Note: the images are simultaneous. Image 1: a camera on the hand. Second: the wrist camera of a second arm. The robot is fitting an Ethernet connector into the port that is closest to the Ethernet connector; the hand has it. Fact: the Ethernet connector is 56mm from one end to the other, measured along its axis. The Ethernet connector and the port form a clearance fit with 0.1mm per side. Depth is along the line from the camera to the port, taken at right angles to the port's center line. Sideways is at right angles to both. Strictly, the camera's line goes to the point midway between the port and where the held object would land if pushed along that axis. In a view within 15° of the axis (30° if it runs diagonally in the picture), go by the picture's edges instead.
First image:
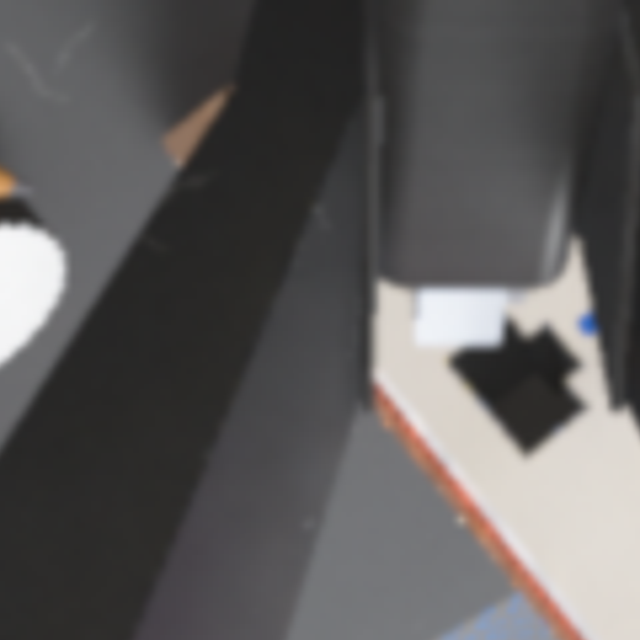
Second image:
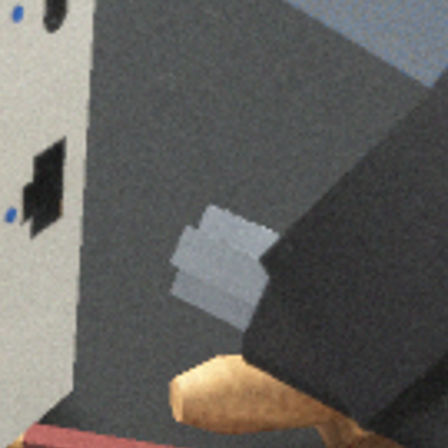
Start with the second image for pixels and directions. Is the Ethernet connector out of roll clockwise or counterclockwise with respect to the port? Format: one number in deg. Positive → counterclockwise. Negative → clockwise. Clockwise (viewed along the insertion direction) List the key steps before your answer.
Across its tip, its midline runs from (184, 297) to (223, 210)
Matched to the port, that would run from (204, 295) to (203, 211)
So it's rolled about 35° clockwise
=> -35
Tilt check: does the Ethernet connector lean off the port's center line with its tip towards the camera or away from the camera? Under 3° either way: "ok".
Away
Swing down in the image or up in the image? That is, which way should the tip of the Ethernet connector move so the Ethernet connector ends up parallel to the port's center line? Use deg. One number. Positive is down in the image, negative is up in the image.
3
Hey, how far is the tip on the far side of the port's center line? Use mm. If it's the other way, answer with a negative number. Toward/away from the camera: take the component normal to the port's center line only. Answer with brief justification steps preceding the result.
The second image: tip at (204, 253), port at (48, 187)
The first image: tip at (454, 278), port at (515, 384)
Let g be the gap along the axis, d the offset away from the second image's camera, and s the offset downward in the second image
s ≈ 0.7 mm
In the second image it looks 20.5 mm out along the axis: 0.88 g + 0.47 d = 20.5
In the first image it looks -0.1 mm across the axis (right is positive): -0.9 d + 0.43 s = -0.1
Solving: g = 23.1 mm, d = 0.4 mm
=> 0.4
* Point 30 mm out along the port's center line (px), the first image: (440, 250)
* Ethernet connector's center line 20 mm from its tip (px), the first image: (469, 152)
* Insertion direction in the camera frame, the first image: [0.27, 0.45, 0.85]
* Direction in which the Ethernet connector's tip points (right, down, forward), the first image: [0.00, 0.52, 0.85]
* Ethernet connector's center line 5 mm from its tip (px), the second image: (234, 268)
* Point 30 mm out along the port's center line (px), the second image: (256, 268)
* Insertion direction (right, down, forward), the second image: [-0.81, -0.30, 0.51]
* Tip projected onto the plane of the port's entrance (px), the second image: (47, 193)
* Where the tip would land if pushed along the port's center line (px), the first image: (510, 377)
